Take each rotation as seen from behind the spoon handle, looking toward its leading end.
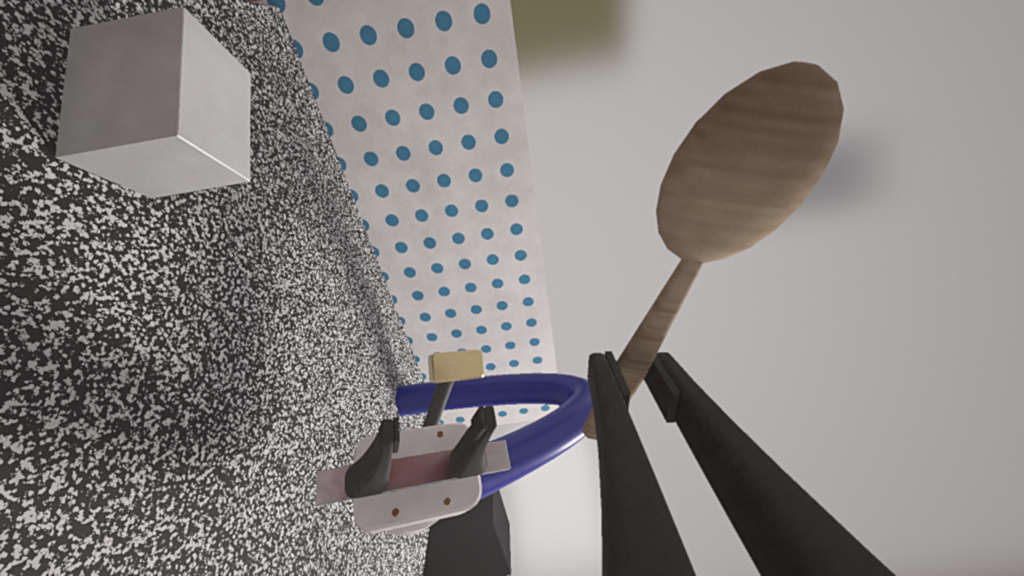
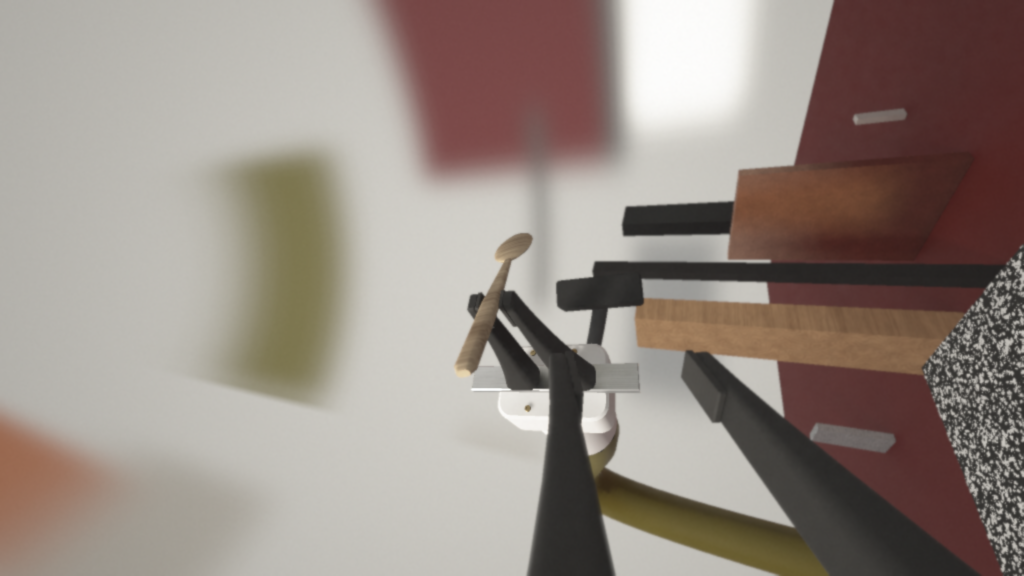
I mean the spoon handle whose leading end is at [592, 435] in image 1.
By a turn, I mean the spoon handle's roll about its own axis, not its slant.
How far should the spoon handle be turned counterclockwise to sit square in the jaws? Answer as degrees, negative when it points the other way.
8
